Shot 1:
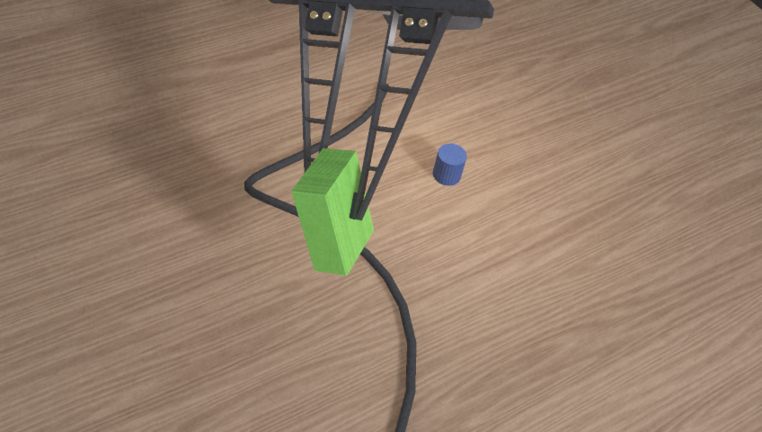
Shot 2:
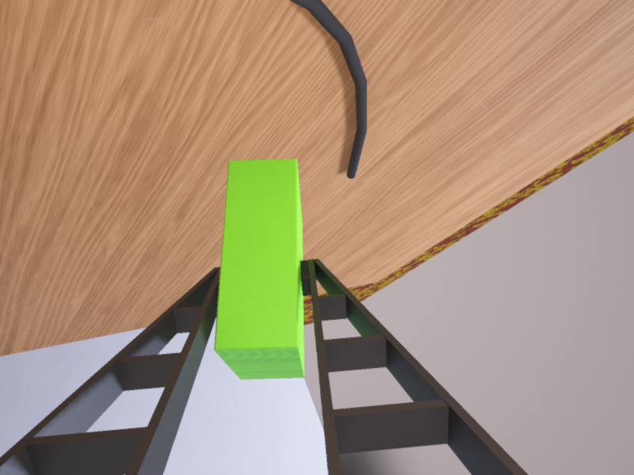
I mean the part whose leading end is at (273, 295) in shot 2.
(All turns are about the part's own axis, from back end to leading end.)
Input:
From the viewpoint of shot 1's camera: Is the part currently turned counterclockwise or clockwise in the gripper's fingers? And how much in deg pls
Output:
Counterclockwise, 3.4 deg
